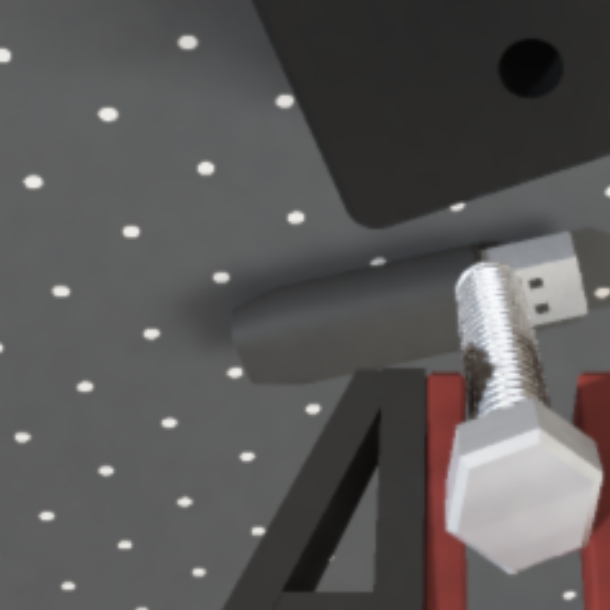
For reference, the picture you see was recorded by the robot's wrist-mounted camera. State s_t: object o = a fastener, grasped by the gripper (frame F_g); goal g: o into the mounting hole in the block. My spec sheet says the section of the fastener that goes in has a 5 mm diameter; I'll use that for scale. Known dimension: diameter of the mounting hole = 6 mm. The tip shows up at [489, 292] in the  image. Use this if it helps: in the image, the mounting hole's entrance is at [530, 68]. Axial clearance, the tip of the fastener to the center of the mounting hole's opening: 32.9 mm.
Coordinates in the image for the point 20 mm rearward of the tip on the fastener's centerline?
[518, 463]
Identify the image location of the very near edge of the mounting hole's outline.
[528, 38]
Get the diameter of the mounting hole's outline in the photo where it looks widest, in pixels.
66 px
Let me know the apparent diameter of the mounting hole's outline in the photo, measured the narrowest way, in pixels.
59 px
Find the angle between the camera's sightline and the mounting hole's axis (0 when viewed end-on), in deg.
25 degrees
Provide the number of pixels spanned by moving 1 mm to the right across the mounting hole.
10.9
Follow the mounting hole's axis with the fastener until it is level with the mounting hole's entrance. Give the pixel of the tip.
[481, 87]
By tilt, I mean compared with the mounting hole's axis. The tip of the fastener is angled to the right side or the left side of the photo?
It is angled to the left side.
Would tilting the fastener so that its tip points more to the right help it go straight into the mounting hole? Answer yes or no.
yes
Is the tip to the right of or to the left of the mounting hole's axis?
left
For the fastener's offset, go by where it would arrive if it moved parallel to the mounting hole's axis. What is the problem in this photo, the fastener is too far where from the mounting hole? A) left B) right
A
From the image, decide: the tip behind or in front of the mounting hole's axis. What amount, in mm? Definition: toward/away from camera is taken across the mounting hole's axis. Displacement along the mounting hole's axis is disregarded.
behind, 1.5 mm
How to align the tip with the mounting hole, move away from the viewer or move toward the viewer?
toward
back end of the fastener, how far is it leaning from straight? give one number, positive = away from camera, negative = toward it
-5°
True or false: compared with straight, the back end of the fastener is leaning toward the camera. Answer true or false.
true
